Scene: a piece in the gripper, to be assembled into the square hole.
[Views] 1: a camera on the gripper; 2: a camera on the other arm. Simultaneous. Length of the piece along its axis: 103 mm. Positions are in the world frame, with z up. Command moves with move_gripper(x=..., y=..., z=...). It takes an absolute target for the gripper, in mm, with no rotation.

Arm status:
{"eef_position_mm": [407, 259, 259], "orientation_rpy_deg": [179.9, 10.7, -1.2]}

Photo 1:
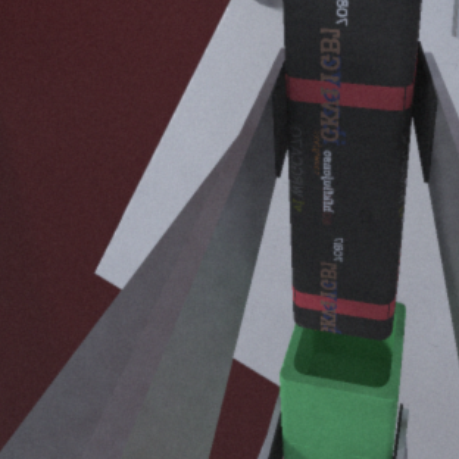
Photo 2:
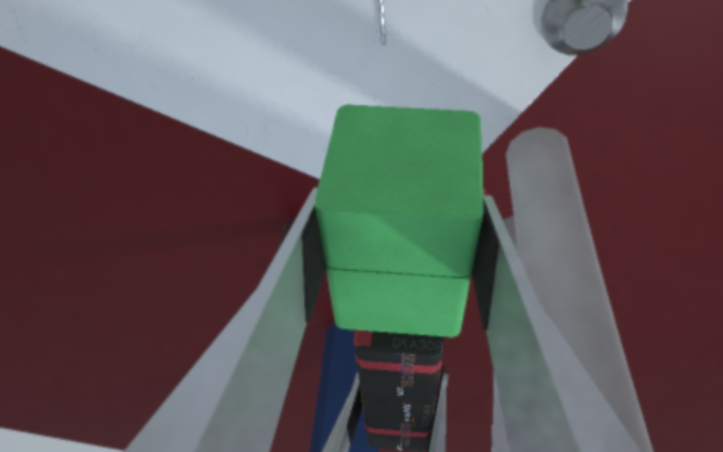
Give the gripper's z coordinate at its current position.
259
